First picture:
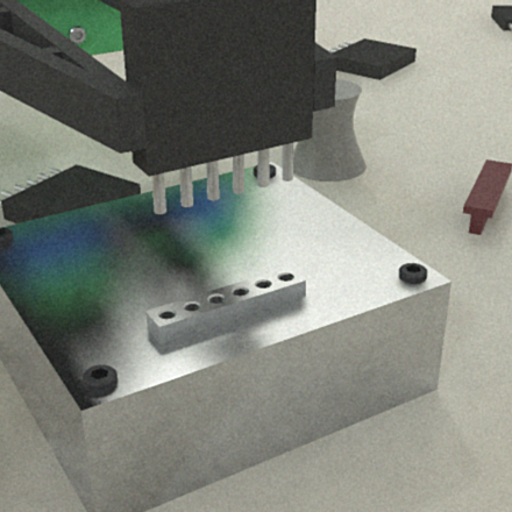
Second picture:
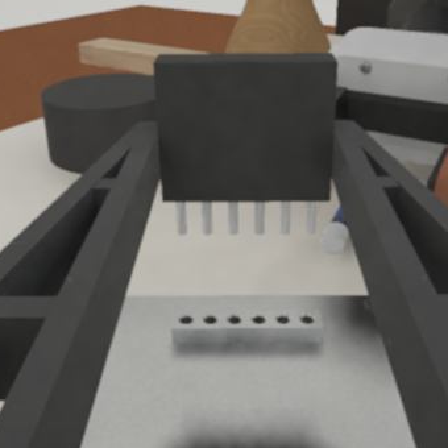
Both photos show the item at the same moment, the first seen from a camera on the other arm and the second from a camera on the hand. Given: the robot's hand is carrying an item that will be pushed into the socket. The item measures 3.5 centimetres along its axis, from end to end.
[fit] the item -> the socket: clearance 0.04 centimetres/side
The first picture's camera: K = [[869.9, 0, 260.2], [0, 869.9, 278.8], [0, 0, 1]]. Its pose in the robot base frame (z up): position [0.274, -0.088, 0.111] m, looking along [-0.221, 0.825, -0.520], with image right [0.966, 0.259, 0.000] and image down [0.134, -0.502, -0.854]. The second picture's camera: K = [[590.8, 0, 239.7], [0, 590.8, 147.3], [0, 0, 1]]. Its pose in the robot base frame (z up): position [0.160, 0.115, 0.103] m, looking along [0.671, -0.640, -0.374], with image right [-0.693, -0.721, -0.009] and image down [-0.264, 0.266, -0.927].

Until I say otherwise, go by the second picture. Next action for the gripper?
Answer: It's lined up and straight, so push it straight in.
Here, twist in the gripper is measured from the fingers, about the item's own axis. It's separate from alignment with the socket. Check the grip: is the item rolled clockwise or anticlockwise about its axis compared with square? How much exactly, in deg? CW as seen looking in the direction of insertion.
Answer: 0 degrees
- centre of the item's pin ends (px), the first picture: (226, 194)
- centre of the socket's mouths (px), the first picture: (228, 294)
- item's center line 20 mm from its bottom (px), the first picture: (223, 83)
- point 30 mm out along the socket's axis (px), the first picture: (225, 145)
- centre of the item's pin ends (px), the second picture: (246, 232)
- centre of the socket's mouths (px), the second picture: (246, 318)
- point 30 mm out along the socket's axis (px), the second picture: (246, 190)
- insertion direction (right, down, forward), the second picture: [0.01, 0.93, 0.37]
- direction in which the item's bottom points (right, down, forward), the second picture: [0.01, 0.93, 0.37]
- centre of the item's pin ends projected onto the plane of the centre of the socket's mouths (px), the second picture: (246, 318)
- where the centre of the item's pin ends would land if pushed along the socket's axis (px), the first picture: (228, 294)
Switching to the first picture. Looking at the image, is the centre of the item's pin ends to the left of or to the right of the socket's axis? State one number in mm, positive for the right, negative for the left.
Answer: 0
